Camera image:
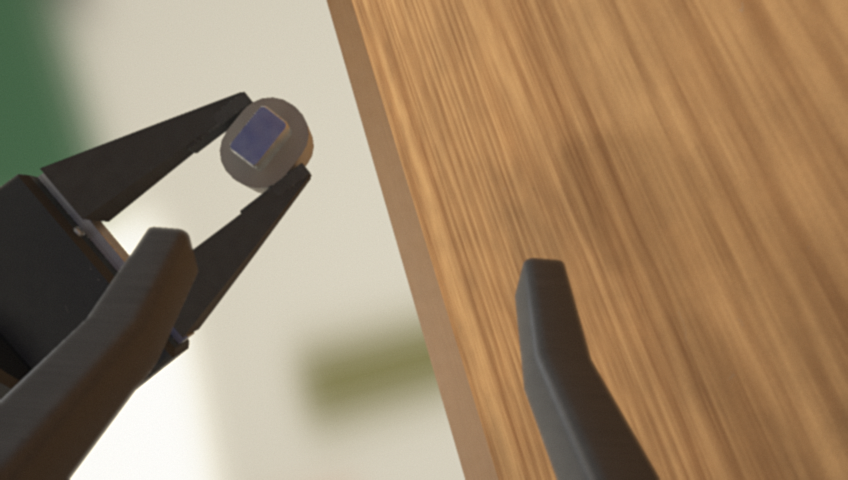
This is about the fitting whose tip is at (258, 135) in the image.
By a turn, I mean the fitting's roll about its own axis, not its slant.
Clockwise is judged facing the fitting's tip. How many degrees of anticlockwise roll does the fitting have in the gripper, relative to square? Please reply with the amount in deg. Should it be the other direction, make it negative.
13

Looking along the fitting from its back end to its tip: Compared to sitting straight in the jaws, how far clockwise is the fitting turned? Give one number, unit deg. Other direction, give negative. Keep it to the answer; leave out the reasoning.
13
